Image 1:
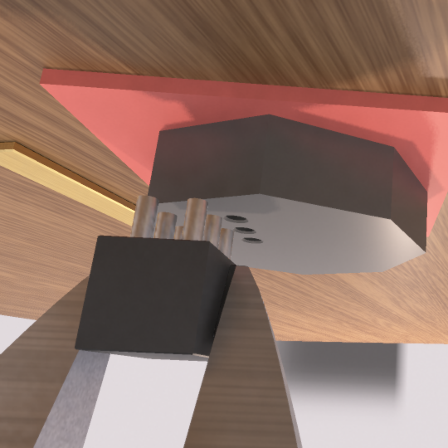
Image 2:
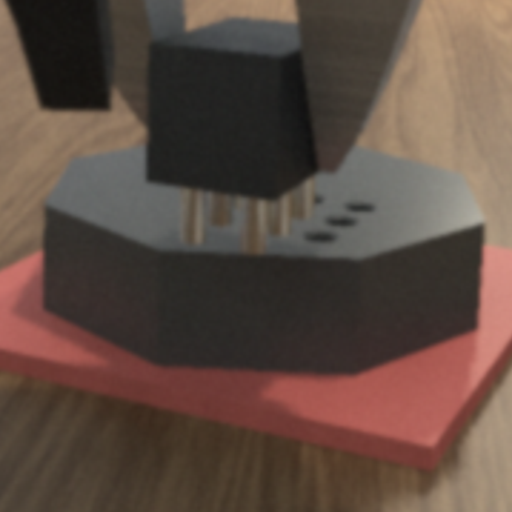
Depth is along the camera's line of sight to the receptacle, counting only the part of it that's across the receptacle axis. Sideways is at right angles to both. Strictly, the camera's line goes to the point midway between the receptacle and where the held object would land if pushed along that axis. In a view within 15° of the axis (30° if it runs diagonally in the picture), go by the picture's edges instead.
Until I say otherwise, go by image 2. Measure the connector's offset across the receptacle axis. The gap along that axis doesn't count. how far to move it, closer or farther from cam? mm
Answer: farther, 31.4 mm

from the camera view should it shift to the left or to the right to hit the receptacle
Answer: to the right

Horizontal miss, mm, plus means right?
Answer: -13.0 mm

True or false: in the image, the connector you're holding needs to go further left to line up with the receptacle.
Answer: False
